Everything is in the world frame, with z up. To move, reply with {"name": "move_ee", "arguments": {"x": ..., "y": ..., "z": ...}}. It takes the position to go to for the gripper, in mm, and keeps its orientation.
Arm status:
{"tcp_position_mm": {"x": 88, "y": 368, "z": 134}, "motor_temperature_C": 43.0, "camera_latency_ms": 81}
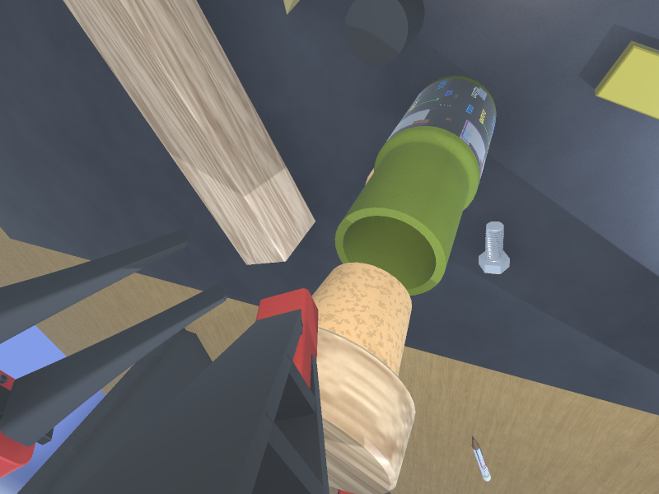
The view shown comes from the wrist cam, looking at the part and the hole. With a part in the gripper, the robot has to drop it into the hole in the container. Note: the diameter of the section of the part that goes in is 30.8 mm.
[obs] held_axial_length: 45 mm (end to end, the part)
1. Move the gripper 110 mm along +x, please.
{"name": "move_ee", "arguments": {"x": 198, "y": 368, "z": 134}}
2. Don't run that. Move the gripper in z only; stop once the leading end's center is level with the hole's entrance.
{"name": "move_ee", "arguments": {"x": 88, "y": 368, "z": 115}}
